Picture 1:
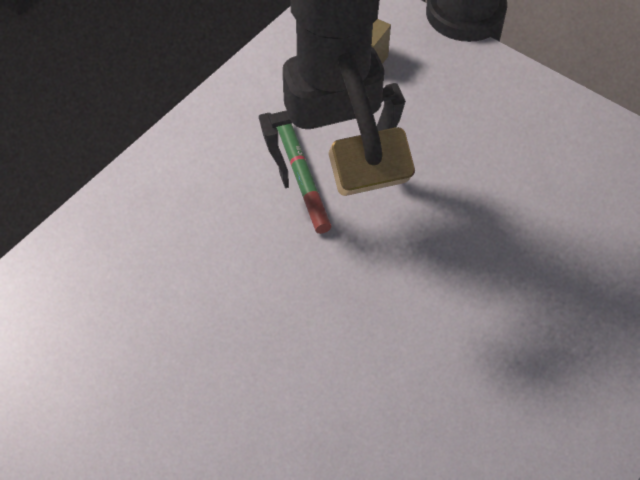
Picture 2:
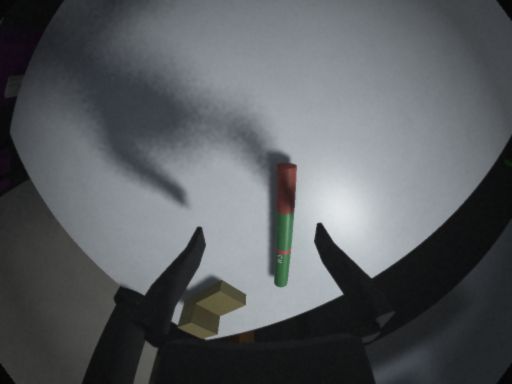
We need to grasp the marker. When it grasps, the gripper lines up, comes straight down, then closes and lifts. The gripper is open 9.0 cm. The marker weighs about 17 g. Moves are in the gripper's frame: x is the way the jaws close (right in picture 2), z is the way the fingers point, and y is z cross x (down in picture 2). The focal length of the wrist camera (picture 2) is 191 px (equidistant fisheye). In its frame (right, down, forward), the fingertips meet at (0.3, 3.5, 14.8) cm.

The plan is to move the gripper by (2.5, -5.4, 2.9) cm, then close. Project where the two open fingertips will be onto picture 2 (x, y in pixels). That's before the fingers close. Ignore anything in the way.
(232, 159) and (339, 157)

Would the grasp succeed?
Yes.
